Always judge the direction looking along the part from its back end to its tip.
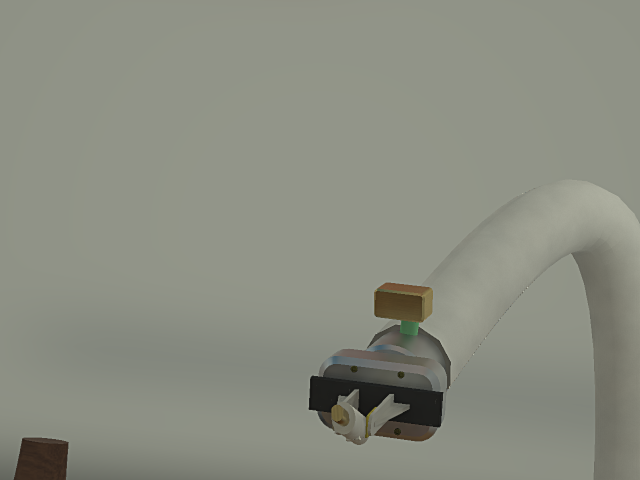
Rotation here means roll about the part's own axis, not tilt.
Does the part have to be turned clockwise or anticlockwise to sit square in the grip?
anticlockwise

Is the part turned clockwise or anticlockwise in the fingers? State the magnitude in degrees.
clockwise, 14 degrees
